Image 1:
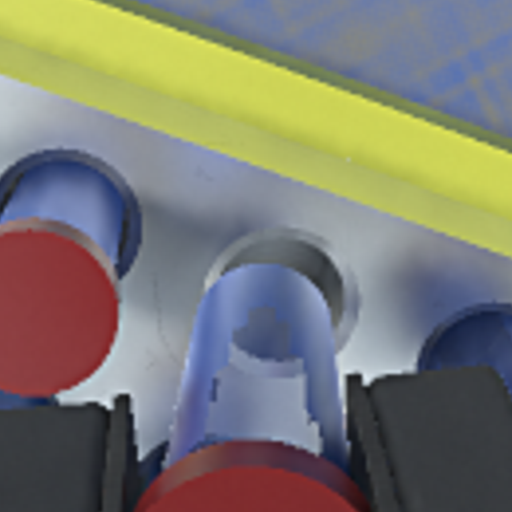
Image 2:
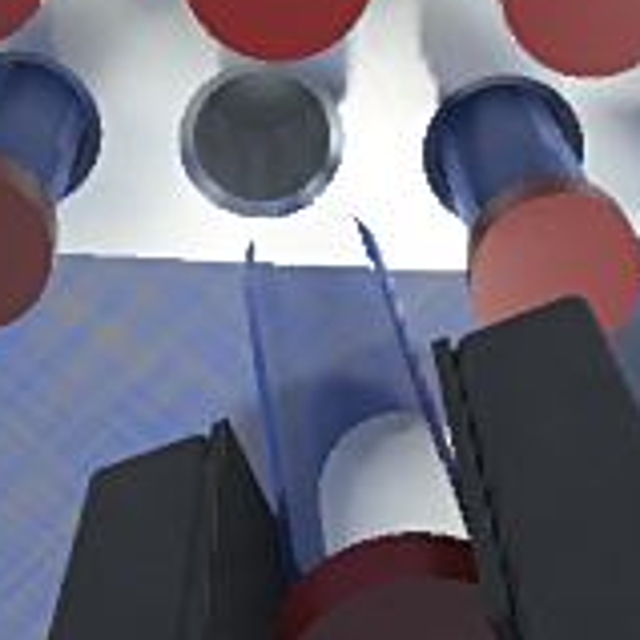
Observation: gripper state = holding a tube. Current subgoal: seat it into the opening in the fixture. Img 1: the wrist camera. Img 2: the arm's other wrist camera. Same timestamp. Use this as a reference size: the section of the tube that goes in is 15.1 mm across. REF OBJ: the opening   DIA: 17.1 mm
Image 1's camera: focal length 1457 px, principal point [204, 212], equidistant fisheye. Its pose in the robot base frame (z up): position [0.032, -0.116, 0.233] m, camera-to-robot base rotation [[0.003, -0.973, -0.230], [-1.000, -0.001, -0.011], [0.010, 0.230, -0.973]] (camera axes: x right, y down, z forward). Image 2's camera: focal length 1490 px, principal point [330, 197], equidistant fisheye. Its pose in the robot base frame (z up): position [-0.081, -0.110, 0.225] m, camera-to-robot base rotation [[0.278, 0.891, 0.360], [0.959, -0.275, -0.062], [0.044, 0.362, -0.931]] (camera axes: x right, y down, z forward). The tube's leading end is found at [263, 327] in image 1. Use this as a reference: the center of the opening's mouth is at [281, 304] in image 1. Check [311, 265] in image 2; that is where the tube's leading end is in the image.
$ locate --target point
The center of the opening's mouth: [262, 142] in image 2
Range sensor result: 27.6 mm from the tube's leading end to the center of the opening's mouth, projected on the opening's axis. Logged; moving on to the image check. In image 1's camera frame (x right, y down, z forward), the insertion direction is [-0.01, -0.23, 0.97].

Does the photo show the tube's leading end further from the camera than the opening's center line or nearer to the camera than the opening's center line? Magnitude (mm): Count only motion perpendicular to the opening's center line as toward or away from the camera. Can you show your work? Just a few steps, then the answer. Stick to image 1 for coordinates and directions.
Image 1: tip at [263, 327], opening at [281, 304]
Image 2: tip at [311, 265], opening at [262, 142]
Let g be the gap along the axis, d the offset away from image 1's camera, and s the offset to the right in image 1
s ≈ -2.6 mm
In image 1 it looks 2.1 mm out along the axis: 0.3 g + 0.95 d + 0.02 s = 2.1
In image 2 it looks 13.2 mm out along the axis: 0.33 g - 0.84 d + 0.44 s = 13.2
Solving: g = 27.3 mm, d = -6.4 mm
=> nearer, 6.4 mm
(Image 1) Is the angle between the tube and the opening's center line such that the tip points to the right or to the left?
right
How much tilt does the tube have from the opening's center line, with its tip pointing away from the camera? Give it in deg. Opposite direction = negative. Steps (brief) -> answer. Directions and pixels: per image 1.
If it were straight, the tube would be seen about 18° from end-on
It's seen about 15° from end-on
Its tail end leans 18 - 15 = 3° nearer to the camera, so its tip points further from the camera
=> 3
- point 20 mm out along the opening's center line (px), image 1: [291, 353]
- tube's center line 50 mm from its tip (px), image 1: [256, 498]
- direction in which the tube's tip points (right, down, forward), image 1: [0.05, -0.19, 0.98]
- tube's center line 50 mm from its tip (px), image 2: [378, 540]
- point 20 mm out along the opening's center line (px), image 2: [262, 201]
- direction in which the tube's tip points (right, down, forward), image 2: [-0.11, -0.38, 0.92]
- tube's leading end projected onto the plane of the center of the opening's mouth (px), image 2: [304, 175]
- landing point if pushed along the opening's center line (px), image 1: [252, 261]
